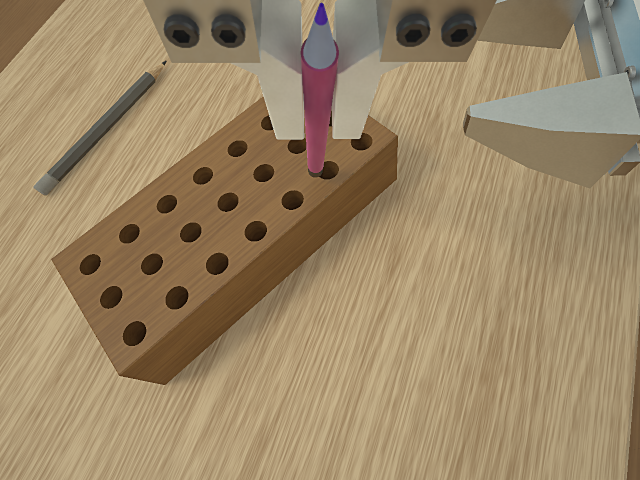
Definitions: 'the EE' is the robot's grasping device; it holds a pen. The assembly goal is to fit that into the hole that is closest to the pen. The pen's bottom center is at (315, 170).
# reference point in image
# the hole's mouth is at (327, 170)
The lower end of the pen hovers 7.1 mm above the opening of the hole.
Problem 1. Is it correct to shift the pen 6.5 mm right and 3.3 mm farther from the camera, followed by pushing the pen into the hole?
No. Tilt the pen's top 4° left and 26° farther from the camera, pivoting on its bottom. Then make that move, and slide it straight in.
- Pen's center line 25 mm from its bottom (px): (315, 160)
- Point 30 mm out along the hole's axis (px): (319, 133)
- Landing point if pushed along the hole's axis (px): (317, 178)
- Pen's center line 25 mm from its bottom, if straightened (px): (306, 139)
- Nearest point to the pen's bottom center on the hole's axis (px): (326, 162)
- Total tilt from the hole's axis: 27°
